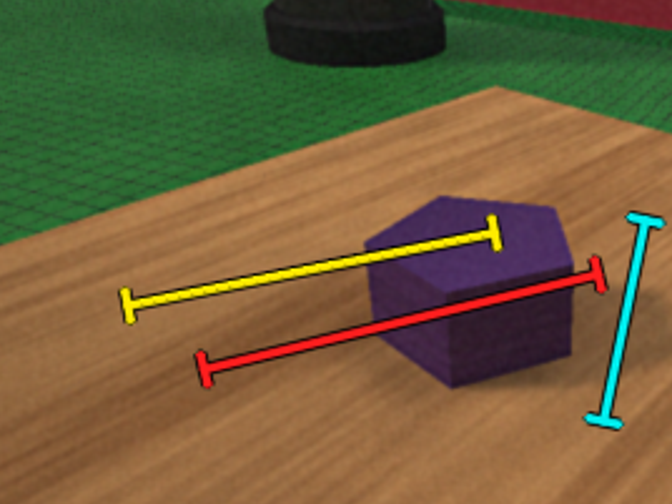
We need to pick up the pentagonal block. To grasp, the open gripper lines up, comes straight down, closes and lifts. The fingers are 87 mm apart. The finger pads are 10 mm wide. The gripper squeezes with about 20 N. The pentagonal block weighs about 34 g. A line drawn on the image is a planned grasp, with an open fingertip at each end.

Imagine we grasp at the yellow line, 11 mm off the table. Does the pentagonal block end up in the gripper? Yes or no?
No
